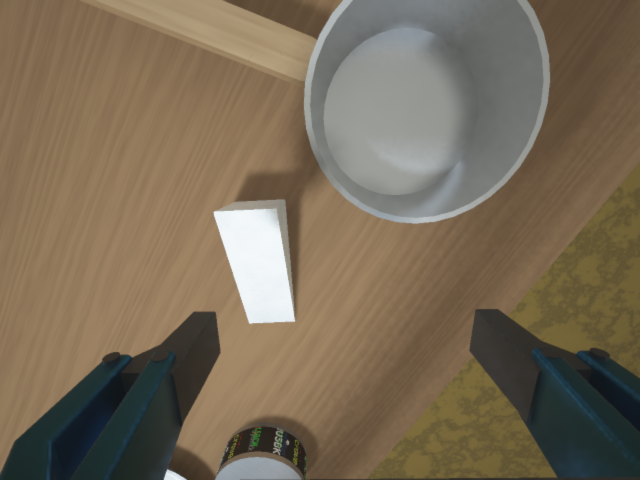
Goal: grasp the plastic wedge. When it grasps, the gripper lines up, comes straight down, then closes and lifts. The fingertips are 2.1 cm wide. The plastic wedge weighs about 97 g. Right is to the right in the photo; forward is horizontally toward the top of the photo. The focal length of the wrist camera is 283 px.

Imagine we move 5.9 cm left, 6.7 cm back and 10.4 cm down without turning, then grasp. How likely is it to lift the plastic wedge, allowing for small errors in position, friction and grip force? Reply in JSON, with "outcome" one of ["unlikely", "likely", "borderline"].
{"outcome": "unlikely"}
